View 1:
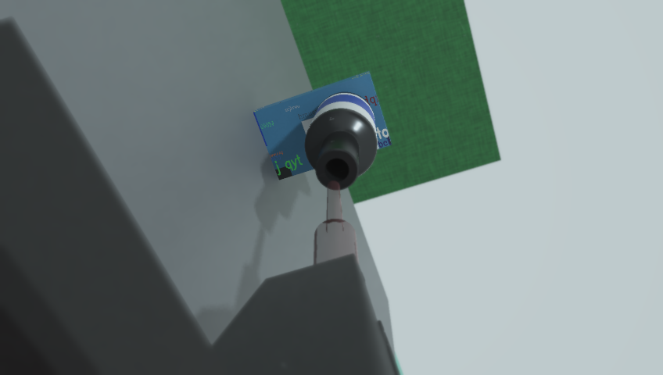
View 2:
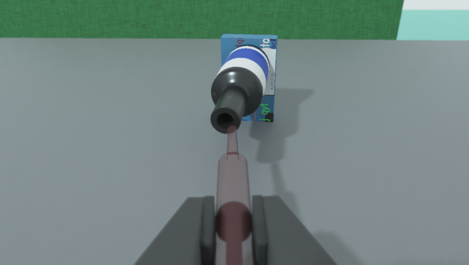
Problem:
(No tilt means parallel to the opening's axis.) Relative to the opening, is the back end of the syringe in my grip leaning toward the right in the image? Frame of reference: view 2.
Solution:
Yes

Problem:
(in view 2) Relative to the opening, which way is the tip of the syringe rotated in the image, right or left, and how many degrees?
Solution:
Left, 9.0 degrees

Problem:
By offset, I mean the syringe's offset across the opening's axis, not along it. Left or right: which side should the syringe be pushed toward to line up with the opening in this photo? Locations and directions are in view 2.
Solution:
left

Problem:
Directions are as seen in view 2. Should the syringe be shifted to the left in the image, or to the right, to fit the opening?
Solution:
It should be shifted to the left.

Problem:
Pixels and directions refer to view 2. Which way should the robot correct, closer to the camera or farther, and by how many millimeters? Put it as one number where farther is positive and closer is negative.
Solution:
-1 mm

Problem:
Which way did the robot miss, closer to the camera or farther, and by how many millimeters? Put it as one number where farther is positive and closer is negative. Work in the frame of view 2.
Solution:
+1 mm

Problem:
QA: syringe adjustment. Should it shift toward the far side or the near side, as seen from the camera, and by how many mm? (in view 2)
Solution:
Near side, 1 mm

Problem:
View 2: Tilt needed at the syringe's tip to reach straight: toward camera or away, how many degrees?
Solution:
Toward, 4.0°

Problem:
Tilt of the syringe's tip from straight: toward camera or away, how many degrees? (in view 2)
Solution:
Away, 4.0°

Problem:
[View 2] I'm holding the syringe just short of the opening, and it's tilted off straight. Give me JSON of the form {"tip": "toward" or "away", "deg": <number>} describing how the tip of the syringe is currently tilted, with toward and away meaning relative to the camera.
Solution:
{"tip": "away", "deg": 4.0}
